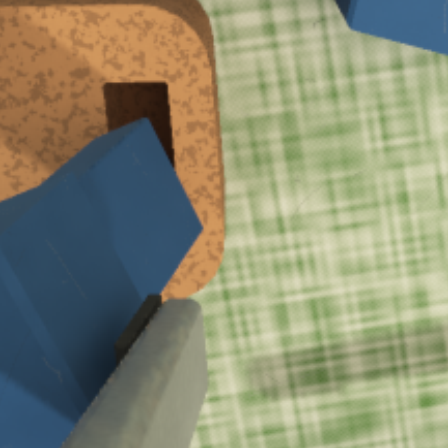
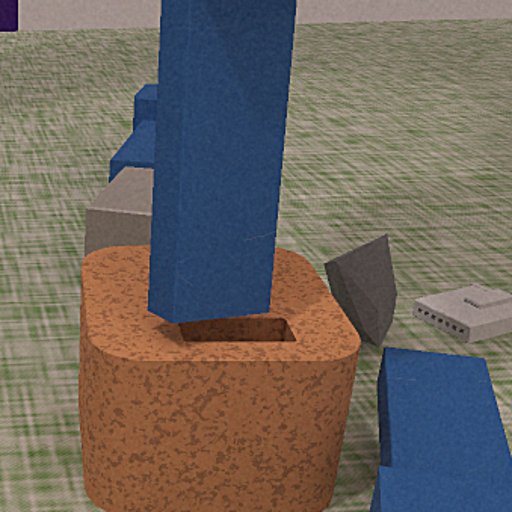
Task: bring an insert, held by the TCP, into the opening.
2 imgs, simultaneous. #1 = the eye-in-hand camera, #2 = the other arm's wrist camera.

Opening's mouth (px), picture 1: (141, 145)
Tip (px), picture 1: (149, 185)
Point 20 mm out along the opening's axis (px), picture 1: (133, 175)
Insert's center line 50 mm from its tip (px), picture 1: (62, 282)
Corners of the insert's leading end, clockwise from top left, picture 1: (92, 139), (146, 116), (204, 229), (151, 251)
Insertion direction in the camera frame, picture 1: [-0.17, -0.39, 0.90]
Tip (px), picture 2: (208, 311)
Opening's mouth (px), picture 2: (235, 329)
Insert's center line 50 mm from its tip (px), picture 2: (226, 30)
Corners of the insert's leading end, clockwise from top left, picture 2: (146, 310), (240, 300), (270, 312), (172, 323)
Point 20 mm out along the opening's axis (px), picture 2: (246, 231)
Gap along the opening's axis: 4.3 mm
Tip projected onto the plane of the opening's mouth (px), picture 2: (206, 331)
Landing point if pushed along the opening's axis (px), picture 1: (150, 178)
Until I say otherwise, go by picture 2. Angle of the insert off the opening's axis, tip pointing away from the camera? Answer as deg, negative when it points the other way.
-10
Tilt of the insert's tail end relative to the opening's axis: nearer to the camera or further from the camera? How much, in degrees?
Further, 10°
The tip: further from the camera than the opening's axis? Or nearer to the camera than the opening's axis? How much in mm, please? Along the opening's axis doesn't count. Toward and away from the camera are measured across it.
Nearer, 2.1 mm
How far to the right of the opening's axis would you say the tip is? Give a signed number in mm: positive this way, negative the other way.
-5.5
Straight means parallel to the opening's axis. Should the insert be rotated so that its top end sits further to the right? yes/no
yes
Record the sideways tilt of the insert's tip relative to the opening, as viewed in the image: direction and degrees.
Right, 2°
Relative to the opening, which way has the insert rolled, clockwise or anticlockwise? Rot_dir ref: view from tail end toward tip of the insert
Anticlockwise
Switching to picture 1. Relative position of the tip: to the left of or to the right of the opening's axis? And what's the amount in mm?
Right, 1.0 mm
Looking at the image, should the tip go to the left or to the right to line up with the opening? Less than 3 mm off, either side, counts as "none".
none
